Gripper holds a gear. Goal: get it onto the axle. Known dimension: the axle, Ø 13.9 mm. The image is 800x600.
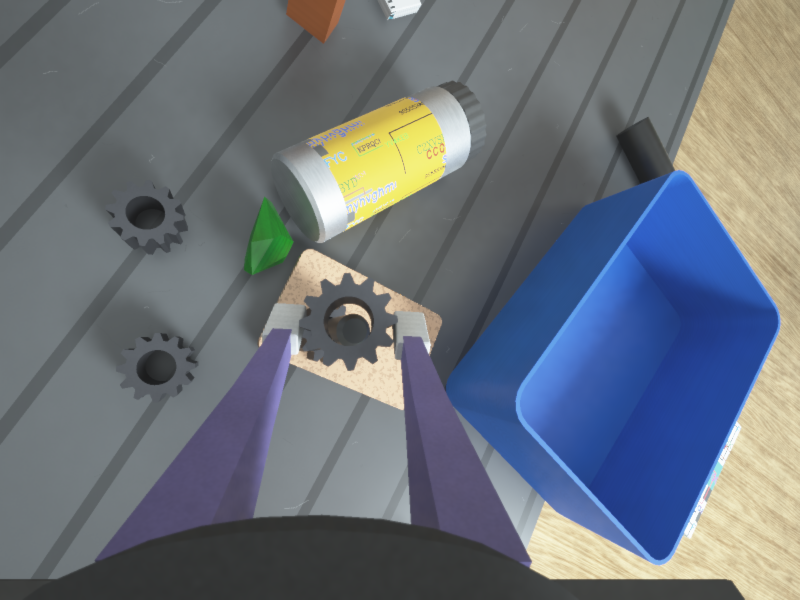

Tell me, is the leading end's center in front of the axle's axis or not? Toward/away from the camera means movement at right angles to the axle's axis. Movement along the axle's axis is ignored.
yes
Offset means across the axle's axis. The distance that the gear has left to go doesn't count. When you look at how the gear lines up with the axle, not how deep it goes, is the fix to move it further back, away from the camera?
Yes
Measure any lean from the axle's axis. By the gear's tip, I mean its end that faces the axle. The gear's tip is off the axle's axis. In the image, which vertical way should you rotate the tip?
Up
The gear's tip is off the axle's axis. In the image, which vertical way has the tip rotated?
Down
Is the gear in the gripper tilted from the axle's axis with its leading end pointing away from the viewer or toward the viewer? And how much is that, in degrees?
16° away
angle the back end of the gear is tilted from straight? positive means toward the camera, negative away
+16°
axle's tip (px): (354, 330)
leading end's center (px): (349, 325)
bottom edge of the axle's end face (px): (356, 343)
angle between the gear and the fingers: 36°
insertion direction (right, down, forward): [-0.37, 0.08, 0.92]
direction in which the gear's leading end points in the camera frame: [-0.10, 0.11, 0.99]
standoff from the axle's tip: 12 mm
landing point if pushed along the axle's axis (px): (341, 326)
